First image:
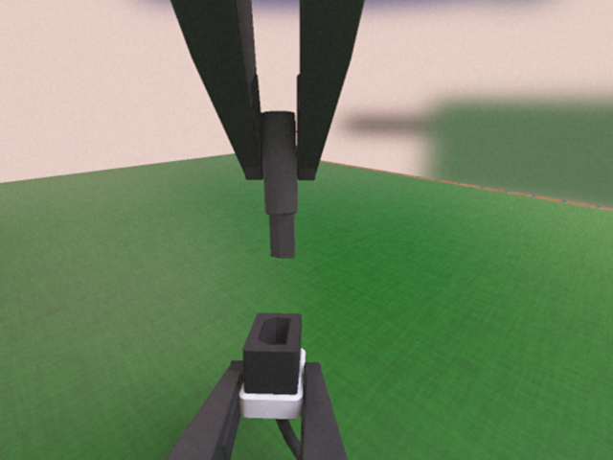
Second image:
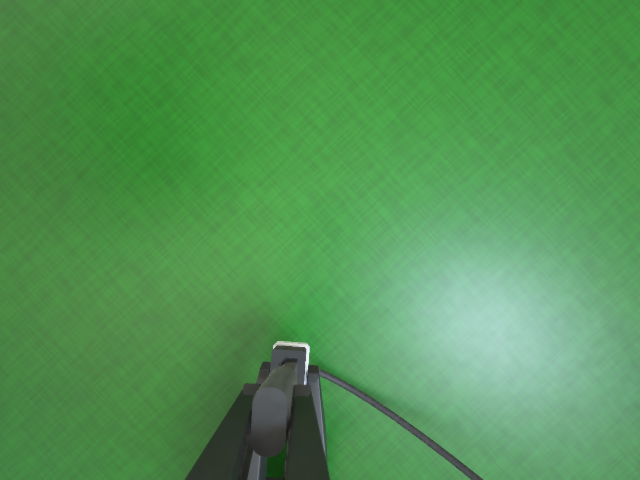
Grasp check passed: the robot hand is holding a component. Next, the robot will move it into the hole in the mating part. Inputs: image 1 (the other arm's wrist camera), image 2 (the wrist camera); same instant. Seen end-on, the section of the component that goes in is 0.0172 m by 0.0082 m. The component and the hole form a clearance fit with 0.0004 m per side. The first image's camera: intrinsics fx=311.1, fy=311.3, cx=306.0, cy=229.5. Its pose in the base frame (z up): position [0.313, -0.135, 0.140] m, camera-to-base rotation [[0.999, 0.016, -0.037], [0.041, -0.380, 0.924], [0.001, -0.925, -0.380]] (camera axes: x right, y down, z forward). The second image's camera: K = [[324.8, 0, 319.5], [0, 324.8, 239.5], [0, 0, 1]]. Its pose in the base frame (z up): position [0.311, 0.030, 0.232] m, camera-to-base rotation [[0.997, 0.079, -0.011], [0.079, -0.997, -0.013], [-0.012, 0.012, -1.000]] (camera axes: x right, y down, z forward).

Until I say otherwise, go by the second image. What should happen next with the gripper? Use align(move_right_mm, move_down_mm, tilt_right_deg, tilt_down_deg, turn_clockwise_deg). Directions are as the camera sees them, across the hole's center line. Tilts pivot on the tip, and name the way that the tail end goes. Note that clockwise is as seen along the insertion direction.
align(-3.2, 3.7, 2, 0, 3)
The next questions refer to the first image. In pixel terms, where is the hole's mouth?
(275, 330)
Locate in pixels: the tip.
(283, 251)
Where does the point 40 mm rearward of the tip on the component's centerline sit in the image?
(279, 134)
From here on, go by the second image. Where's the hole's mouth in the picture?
(286, 377)
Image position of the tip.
(287, 382)
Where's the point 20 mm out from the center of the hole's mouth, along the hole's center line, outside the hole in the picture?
(282, 387)
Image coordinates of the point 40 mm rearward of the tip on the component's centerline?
(272, 414)
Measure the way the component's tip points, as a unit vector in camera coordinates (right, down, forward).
[0.02, 0.18, 0.98]
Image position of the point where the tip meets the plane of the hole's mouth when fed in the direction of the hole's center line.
(292, 369)
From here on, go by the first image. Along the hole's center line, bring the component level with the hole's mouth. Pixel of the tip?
(284, 324)
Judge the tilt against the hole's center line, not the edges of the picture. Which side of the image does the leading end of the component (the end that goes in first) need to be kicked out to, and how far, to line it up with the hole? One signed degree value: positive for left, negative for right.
2°
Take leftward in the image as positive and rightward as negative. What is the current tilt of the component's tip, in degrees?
-2°
